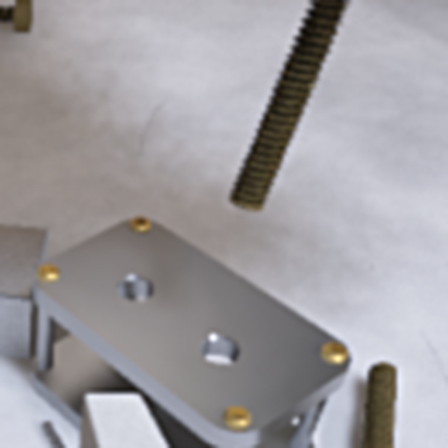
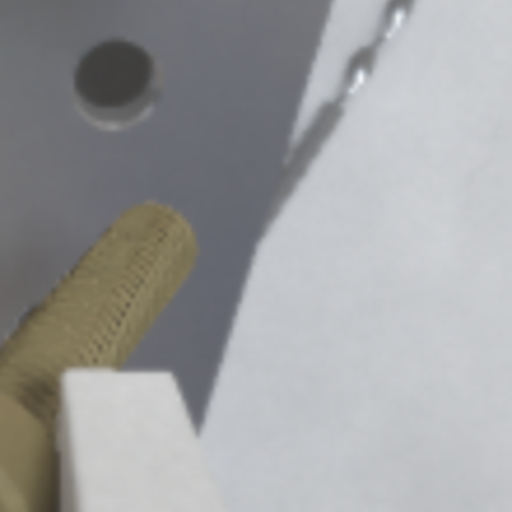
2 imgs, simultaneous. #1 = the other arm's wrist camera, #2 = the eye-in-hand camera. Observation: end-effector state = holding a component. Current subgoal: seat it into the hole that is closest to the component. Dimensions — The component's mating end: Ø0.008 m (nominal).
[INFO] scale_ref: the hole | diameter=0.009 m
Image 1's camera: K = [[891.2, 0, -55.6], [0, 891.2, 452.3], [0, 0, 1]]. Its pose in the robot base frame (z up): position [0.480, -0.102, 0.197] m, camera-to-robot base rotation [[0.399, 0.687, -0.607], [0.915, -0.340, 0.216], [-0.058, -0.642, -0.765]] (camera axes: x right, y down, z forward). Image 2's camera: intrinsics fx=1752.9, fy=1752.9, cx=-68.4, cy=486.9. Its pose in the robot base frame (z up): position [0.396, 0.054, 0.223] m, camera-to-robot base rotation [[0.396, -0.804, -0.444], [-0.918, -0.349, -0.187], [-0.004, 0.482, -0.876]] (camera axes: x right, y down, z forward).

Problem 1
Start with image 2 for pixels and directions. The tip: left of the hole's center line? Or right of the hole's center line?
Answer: Left

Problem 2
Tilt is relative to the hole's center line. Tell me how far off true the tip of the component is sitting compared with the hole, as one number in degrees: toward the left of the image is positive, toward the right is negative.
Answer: -19°

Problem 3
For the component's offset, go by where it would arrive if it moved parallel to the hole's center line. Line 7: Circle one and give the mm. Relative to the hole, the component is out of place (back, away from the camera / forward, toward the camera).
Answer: Back, away from the camera, 2.3 mm

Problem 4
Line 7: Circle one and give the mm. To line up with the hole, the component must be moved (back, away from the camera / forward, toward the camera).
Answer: Forward, toward the camera, 2.3 mm

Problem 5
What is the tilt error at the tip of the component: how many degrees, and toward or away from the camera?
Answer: 9° away from the camera

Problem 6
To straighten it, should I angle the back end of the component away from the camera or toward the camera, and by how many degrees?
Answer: Away from the camera, 9 degrees
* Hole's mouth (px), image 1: x=220, y=349
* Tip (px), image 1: x=244, y=204
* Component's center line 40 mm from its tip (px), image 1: x=329, y=2
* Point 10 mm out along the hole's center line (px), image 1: x=228, y=318
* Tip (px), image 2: x=153, y=245
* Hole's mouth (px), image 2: x=116, y=83
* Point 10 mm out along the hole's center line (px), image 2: x=124, y=111
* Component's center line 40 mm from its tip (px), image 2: x=2, y=431
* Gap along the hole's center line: 40.8 mm
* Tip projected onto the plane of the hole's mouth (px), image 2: x=112, y=106
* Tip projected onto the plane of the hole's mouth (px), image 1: x=212, y=344

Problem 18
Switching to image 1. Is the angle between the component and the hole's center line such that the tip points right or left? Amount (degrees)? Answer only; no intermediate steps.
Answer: Left, 10 degrees

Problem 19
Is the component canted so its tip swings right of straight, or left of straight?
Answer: Left

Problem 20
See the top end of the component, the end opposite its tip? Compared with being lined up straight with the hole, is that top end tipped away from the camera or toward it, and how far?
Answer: Away from the camera, 19 degrees.
